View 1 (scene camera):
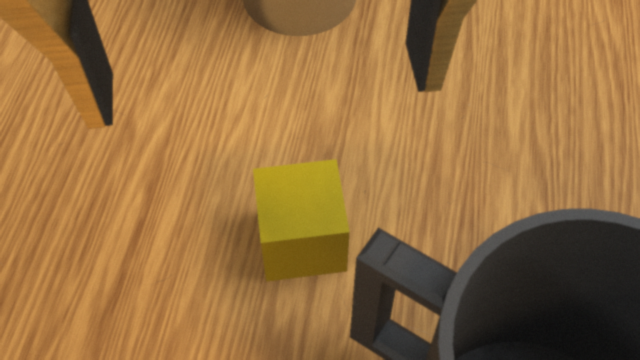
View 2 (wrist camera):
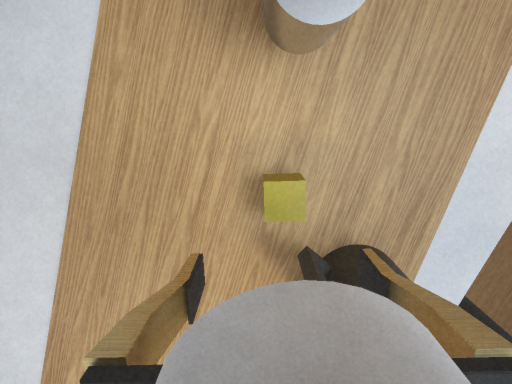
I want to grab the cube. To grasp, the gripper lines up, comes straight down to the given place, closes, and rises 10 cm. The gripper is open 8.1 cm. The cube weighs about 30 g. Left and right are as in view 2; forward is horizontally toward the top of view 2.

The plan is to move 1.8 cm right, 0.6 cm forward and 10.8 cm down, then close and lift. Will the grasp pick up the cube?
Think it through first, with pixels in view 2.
Open fingertips: (246, 202) and (341, 200)
Their height above the table: 0.8 cm
Way in: clear.
The fingers overlap it by 2.5 cm from their tips.
Width at the pads: 3.1 cm
Once gripped, the pads press on it head-on.
Weight: about 30 g
Center of mass: (283, 196), 0.7 cm horizontally from the middle of where it's gripped
The pads can hold that.
Answer: Yes
